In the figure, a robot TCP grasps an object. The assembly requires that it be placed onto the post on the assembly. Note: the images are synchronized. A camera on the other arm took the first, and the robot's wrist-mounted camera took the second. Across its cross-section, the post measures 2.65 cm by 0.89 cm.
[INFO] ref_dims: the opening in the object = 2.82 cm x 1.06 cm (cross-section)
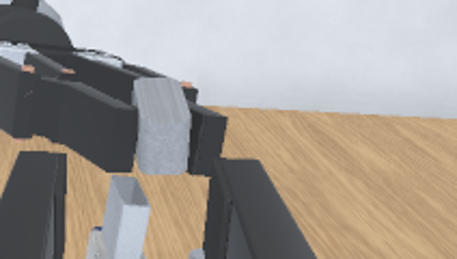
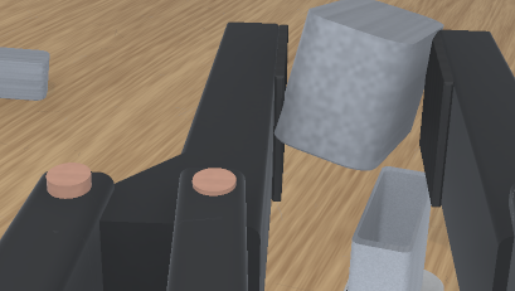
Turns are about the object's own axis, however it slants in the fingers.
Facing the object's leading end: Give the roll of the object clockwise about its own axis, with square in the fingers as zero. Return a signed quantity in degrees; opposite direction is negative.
-18
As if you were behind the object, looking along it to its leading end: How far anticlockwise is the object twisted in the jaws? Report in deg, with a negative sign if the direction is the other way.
-18
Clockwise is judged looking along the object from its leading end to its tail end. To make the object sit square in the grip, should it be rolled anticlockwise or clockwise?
clockwise
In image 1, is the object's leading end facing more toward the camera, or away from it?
away
